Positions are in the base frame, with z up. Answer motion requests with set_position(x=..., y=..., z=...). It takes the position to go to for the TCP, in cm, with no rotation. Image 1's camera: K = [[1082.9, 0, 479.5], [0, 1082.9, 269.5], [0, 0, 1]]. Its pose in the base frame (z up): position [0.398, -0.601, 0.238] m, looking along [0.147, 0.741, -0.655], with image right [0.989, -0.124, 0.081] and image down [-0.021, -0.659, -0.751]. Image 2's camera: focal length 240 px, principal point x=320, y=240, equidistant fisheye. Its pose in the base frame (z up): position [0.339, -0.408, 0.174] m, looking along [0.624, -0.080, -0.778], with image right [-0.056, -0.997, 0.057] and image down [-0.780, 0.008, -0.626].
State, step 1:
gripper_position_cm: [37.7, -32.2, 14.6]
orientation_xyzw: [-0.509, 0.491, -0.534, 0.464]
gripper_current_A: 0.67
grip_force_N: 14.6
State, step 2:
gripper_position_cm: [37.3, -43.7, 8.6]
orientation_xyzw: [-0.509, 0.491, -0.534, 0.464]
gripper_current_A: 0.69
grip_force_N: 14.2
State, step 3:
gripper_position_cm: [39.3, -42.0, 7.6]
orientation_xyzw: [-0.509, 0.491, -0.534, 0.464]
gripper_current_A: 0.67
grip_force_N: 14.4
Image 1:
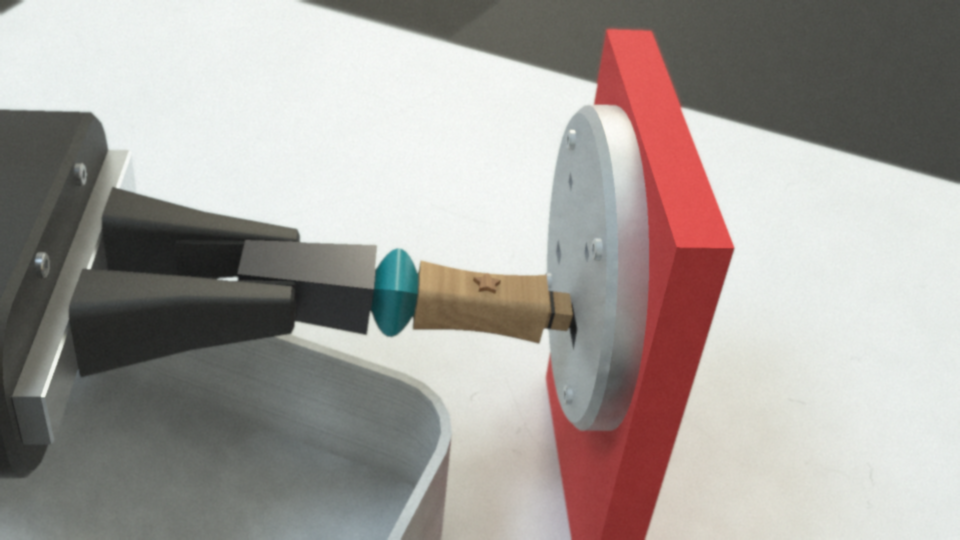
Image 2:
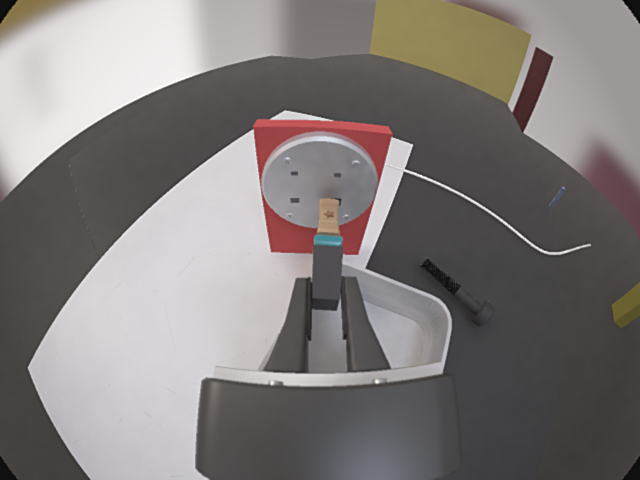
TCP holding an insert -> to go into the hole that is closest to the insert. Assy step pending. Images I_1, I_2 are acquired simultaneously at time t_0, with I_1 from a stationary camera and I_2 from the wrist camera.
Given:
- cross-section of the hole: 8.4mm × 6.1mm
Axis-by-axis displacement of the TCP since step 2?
[2.0, 1.7, -1.0]
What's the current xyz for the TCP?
[39.3, -42.0, 7.6]
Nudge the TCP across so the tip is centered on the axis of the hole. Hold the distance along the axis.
set_position(x=39.3, y=-42.3, z=7.5)
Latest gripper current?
0.67 A
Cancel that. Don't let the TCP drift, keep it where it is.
set_position(x=39.3, y=-42.0, z=7.6)
